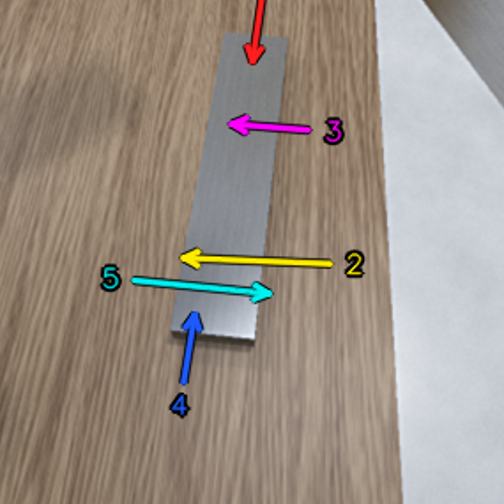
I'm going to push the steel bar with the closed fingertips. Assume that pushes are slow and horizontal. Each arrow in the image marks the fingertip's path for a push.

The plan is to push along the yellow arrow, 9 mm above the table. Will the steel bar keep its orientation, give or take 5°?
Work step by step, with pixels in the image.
The push goes from (330, 263) to (183, 257).
In the image, it goes mostly left.
The center of mass is at (237, 169).
The push's line passes below the center of mass.
Pushing left, below the center of mass, turns it clockwise.
Answer: No.
